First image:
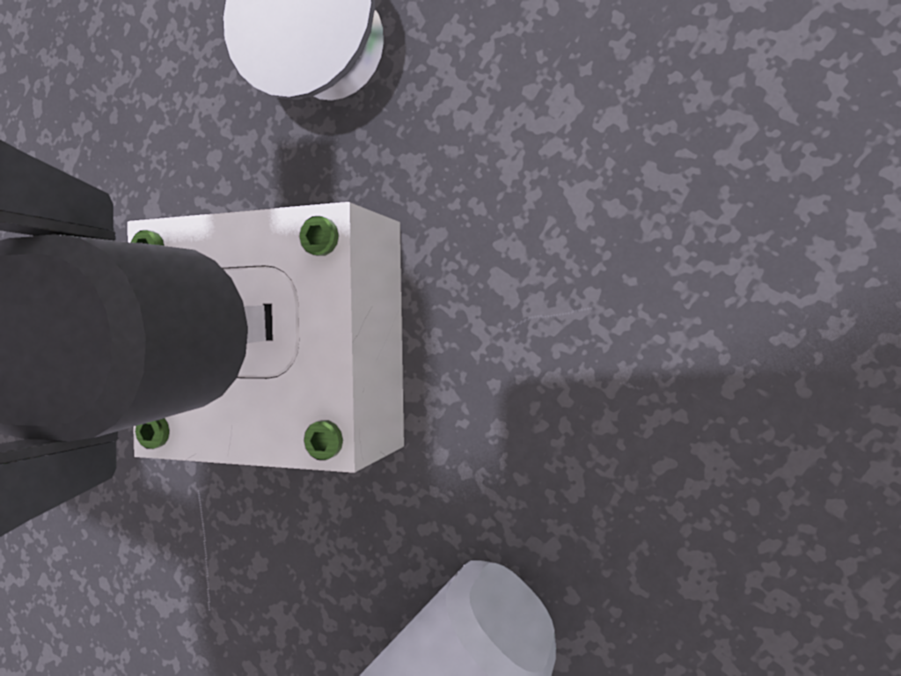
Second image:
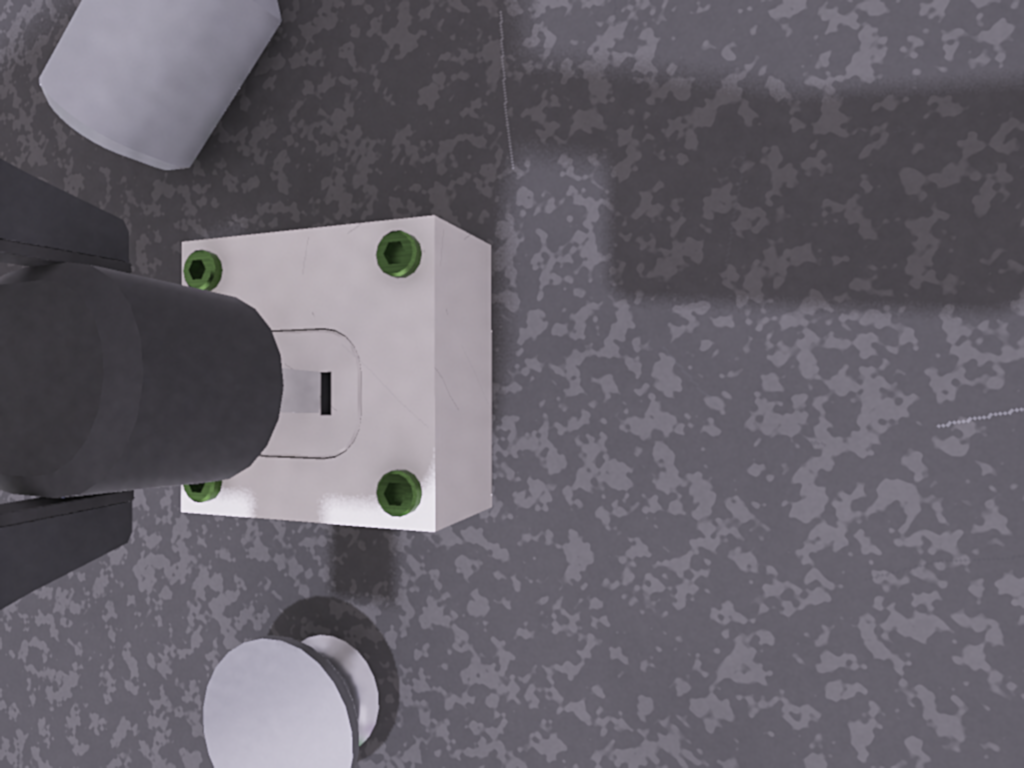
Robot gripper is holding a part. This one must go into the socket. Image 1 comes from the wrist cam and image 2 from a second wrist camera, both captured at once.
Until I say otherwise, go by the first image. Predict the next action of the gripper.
Tilt the part's tail end 2° up in the image and 3° farther from the camera, pivoting on its tip. Then guide it straight in.
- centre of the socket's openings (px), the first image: (238, 322)
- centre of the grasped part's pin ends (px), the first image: (231, 323)
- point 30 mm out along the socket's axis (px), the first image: (93, 324)
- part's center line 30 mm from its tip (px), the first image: (89, 335)
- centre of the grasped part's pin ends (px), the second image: (284, 392)
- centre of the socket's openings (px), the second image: (292, 393)
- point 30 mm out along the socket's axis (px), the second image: (125, 395)
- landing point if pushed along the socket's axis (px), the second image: (292, 392)
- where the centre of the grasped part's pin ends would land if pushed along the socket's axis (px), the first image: (238, 323)
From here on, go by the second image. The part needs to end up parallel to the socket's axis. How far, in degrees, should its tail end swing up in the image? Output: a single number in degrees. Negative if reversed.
-3
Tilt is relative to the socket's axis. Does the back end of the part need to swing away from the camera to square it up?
No
